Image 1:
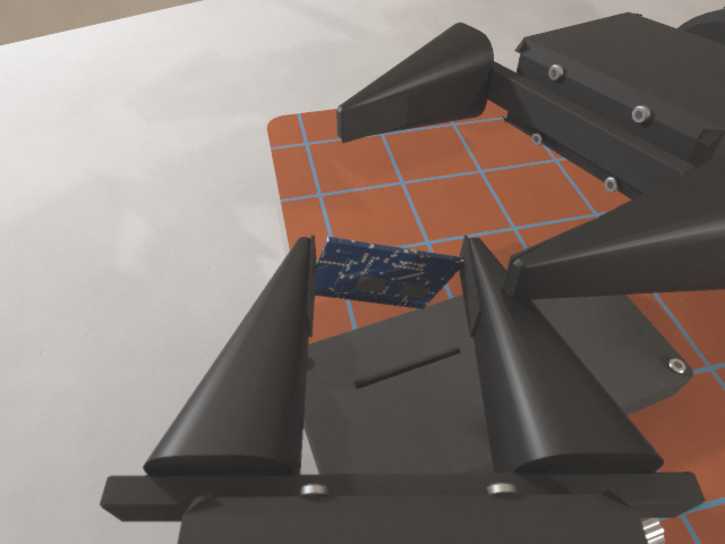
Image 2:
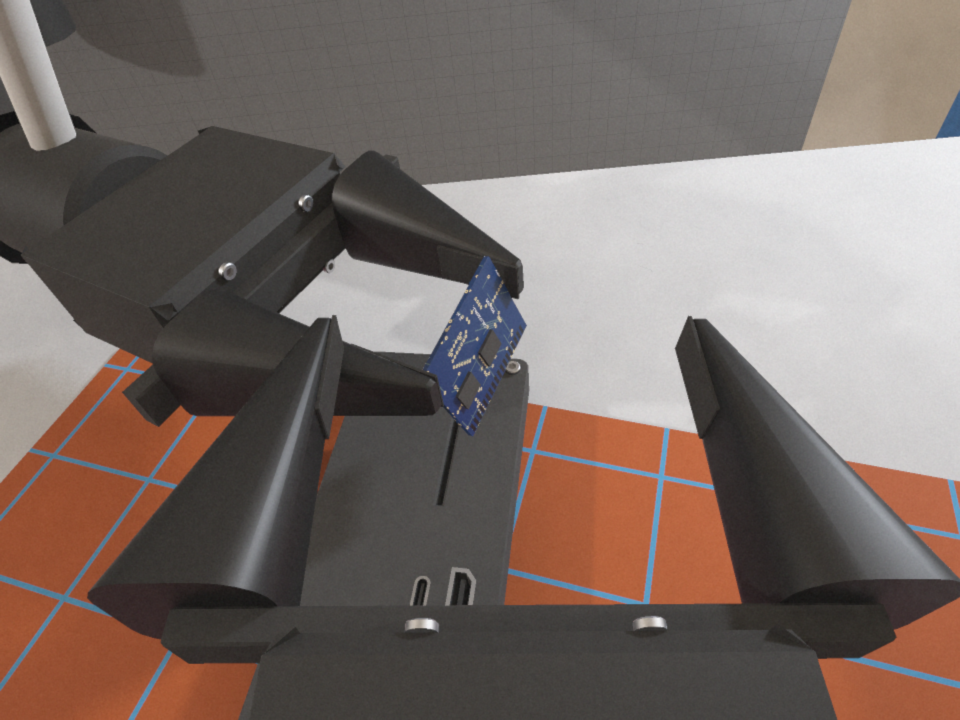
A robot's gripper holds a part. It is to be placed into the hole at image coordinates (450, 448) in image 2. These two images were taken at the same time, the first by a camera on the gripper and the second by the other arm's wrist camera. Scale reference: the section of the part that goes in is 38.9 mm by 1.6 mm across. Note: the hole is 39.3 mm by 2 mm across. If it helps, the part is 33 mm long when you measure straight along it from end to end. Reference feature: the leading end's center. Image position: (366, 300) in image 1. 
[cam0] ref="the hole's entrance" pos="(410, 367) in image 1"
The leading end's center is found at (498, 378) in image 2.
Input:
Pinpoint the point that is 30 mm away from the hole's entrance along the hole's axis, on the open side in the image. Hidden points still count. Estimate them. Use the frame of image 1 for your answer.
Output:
(418, 317)
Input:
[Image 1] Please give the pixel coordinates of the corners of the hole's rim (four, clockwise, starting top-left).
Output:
(356, 383), (459, 347), (461, 351), (358, 388)
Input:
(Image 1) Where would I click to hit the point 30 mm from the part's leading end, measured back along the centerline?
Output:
(395, 255)
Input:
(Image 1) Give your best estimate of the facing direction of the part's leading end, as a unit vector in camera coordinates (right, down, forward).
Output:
[-0.26, 0.46, 0.85]
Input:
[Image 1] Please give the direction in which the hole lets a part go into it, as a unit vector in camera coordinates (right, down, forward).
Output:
[-0.01, 0.64, 0.77]
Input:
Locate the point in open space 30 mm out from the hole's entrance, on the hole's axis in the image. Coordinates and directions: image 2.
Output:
(437, 390)
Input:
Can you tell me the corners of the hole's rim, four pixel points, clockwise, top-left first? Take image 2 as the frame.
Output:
(457, 399), (463, 400), (442, 504), (435, 503)
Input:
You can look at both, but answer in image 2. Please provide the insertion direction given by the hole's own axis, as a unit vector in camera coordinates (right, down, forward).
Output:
[0.08, 0.66, 0.75]
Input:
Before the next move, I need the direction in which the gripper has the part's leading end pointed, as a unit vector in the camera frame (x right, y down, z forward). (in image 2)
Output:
[0.37, 0.52, 0.77]
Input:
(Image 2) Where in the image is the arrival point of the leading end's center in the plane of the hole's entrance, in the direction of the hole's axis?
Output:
(503, 425)
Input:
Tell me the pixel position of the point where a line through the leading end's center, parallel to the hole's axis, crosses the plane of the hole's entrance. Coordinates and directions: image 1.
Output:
(365, 339)
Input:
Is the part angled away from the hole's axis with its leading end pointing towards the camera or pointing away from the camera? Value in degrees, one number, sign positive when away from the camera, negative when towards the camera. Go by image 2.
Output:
5
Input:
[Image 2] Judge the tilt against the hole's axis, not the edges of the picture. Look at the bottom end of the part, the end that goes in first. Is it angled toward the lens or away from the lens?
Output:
away
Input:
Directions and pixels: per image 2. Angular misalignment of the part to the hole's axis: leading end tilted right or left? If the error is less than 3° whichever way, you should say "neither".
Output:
right
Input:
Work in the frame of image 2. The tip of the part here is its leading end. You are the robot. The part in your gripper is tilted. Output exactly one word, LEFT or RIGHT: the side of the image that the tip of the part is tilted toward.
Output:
RIGHT
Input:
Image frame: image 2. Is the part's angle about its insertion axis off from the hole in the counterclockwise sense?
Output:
No.
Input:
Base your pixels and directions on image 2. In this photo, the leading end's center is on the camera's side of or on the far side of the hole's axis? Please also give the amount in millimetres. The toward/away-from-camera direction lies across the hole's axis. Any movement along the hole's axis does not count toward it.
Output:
far side, 5.8 mm
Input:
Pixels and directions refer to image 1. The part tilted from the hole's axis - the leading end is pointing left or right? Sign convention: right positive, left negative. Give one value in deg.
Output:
-16
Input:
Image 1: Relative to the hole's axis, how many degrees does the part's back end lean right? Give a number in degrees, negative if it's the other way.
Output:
16
